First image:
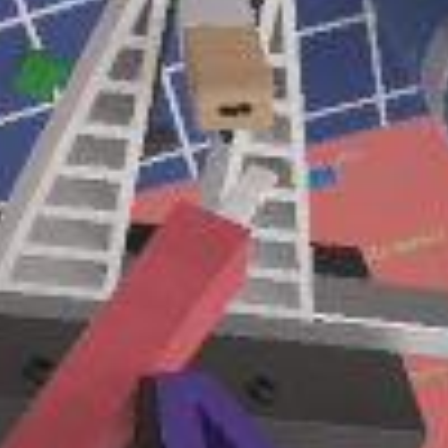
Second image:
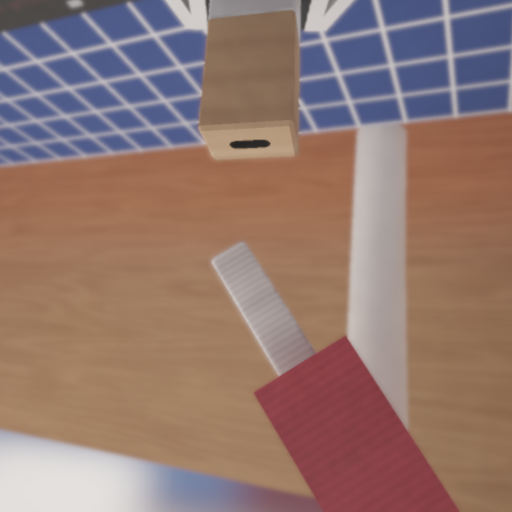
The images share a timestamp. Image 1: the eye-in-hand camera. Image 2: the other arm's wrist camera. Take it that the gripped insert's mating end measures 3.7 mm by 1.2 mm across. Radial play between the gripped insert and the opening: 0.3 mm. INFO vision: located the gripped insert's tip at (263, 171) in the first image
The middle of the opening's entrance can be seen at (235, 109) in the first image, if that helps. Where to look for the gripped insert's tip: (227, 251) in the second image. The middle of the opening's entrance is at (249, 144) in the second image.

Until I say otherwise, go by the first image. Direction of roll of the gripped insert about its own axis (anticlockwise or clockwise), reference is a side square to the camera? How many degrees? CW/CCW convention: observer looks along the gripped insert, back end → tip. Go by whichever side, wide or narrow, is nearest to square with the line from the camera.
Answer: Can't tell exactly from this view: somewhere between 12° clockwise and 31° anticlockwise. I'd look again from closer, or from another side.
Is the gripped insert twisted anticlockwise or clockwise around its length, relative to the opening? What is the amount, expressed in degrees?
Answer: 3° clockwise
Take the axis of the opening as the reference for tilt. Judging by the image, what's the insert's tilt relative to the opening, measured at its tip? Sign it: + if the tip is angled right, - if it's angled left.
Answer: 33°
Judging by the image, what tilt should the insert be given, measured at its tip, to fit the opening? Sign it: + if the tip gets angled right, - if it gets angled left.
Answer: -33°
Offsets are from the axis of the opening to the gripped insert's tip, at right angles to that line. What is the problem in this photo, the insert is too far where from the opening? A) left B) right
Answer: B
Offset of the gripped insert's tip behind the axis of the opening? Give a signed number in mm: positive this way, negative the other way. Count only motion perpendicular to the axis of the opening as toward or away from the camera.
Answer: 0.5
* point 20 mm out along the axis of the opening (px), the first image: (261, 224)
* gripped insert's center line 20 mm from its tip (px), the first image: (179, 287)
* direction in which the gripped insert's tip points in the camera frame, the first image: [0.53, -0.71, 0.46]
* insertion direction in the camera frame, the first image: [-0.02, -0.80, 0.60]
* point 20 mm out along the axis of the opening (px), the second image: (239, 346)
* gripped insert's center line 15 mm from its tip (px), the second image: (318, 397)
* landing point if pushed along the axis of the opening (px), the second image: (234, 144)
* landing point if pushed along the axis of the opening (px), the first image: (247, 110)
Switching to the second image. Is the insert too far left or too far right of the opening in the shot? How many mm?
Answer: Left, 1.5 mm
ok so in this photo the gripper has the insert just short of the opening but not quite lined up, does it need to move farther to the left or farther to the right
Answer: farther to the right
